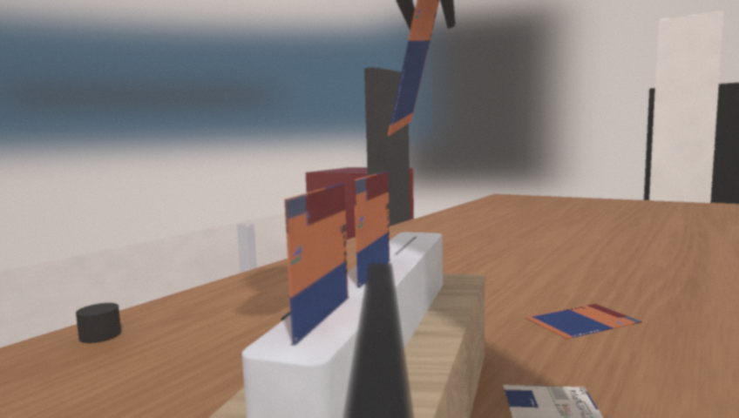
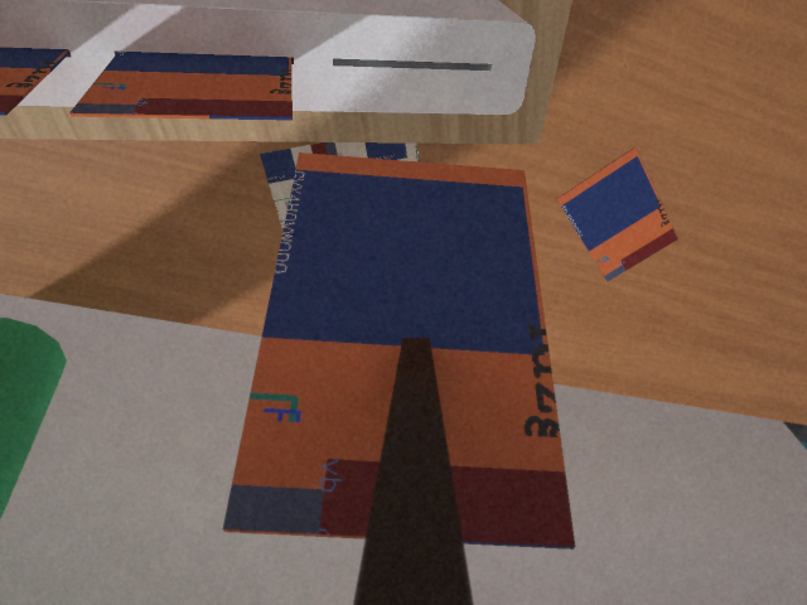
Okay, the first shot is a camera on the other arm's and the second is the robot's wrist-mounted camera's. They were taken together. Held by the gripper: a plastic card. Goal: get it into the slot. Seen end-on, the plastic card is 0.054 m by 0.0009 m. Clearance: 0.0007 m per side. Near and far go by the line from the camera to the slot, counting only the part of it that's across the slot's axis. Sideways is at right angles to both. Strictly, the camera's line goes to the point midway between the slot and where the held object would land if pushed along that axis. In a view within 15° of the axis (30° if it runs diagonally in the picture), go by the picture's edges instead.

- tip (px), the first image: (400, 127)
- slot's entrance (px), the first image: (406, 244)
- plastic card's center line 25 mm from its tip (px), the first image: (409, 86)
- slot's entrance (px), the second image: (414, 64)
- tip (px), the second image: (412, 162)
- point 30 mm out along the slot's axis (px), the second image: (430, 94)
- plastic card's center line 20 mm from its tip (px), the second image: (410, 223)
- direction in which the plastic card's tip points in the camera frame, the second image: [0.03, -0.81, 0.58]
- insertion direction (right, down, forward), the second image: [-0.15, -0.62, 0.77]
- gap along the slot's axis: 76 mm
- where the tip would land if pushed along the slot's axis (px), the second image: (375, 66)
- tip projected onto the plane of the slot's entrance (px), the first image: (403, 249)

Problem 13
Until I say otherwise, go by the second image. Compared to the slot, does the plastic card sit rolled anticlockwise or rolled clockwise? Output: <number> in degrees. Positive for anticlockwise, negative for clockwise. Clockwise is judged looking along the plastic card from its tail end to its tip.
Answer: 1

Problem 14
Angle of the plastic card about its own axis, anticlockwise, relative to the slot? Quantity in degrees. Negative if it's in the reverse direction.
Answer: 1

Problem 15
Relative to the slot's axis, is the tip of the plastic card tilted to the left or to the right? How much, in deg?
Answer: 16 degrees right

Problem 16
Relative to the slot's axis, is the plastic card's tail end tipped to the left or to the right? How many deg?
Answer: 16 degrees left

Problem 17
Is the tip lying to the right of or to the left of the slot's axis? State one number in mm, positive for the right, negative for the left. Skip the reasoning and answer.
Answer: -12

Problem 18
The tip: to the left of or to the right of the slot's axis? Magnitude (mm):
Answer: 12 mm left

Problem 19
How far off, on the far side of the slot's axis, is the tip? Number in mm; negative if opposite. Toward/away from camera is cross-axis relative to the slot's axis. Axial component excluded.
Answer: -6

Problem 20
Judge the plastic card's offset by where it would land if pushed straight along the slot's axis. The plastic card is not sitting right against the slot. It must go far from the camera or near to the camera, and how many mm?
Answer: Far from the camera, by 6 mm.

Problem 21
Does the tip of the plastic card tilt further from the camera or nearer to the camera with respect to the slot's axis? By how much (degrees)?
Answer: 10 degrees nearer

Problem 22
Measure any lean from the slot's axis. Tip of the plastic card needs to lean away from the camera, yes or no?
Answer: Yes

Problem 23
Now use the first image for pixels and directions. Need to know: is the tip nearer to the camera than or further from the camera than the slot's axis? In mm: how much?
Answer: 13 mm nearer

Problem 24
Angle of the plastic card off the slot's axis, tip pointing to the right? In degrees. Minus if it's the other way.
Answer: -14

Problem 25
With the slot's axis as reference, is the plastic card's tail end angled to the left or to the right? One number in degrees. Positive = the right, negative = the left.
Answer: 14
